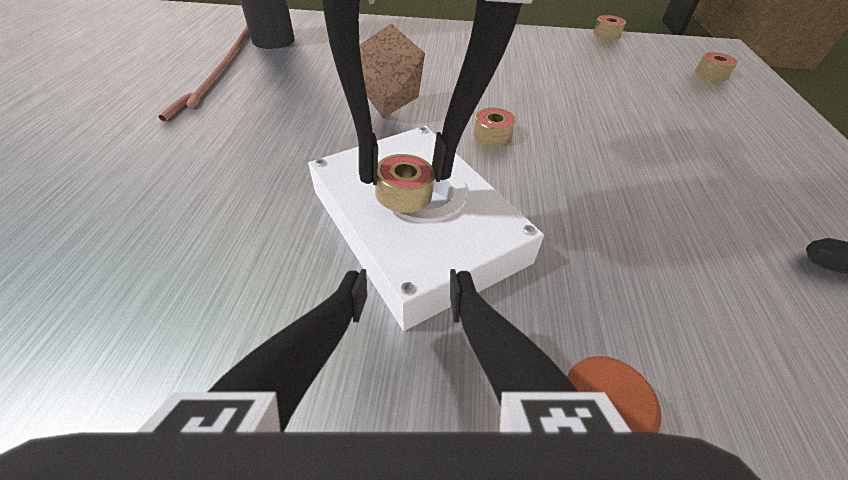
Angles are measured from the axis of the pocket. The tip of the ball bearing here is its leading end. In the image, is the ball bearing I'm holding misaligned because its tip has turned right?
No
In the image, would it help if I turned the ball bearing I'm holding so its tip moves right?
Yes
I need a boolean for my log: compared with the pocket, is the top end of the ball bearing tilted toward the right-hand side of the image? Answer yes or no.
yes
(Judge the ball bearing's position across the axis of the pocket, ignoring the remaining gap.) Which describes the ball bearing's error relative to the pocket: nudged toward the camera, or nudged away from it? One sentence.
It's nudged toward the camera.
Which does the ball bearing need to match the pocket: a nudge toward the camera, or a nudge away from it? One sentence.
It needs a nudge away from the camera.
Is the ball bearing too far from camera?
No
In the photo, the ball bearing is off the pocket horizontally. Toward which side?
The left side
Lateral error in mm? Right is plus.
-11.3 mm
